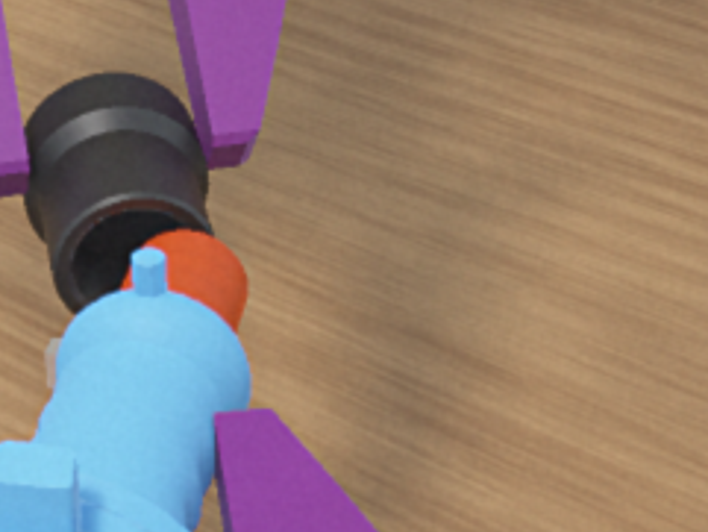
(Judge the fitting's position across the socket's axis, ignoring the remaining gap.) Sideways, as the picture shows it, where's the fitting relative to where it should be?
Too far right
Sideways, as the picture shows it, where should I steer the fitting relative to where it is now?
Further left
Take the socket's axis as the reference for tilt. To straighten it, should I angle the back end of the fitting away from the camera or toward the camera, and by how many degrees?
Away from the camera, 7 degrees
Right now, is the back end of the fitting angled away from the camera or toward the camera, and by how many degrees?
Toward the camera, 7 degrees
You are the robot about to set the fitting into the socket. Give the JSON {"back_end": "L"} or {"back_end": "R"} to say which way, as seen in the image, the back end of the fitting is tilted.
{"back_end": "L"}
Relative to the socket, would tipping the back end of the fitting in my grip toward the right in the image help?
Yes
